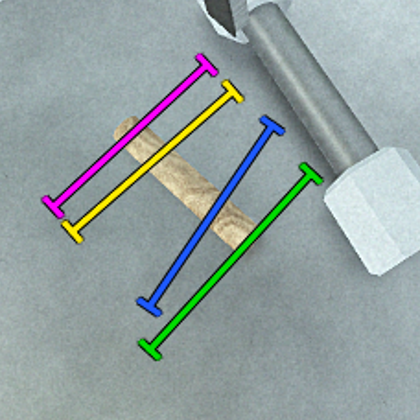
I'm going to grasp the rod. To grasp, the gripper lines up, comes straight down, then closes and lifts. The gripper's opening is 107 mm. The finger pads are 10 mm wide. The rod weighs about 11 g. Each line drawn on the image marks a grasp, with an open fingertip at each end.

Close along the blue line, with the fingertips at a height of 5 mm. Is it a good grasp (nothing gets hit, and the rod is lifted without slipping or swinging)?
Yes
